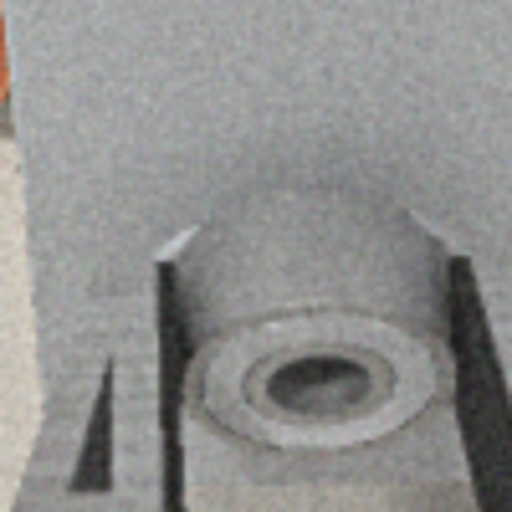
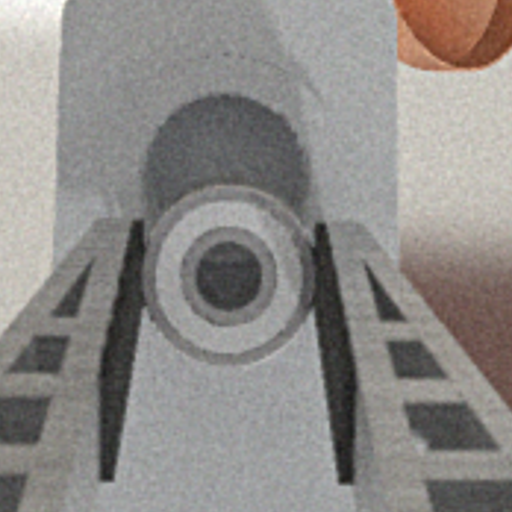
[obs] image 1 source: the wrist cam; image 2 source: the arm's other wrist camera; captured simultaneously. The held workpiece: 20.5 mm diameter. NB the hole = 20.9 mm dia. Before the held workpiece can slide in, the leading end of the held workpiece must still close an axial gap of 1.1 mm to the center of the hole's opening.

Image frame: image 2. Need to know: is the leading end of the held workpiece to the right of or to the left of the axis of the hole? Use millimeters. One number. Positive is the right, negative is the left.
+1

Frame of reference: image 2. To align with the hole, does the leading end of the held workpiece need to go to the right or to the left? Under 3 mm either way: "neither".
neither

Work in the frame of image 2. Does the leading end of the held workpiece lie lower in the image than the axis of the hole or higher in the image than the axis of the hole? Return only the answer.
Lower

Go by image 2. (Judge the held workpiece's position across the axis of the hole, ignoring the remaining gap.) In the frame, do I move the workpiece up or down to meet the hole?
up

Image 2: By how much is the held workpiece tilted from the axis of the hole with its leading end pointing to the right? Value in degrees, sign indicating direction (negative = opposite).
0

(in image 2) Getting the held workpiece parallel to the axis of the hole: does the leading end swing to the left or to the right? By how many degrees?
0 degrees

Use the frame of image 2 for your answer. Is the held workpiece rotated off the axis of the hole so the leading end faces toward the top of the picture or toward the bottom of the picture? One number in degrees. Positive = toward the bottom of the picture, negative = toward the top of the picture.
0

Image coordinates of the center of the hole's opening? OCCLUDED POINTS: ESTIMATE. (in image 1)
[309, 333]

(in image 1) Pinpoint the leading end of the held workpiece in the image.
[307, 272]

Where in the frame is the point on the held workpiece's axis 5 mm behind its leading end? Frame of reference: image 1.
[313, 330]

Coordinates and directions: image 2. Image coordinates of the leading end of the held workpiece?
[228, 259]

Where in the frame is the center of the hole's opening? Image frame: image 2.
[225, 178]

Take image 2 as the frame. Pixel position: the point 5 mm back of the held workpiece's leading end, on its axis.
[228, 267]

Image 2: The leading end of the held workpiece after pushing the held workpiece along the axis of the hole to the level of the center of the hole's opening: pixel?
[229, 257]

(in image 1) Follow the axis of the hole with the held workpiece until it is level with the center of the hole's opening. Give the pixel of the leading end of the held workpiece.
[305, 260]
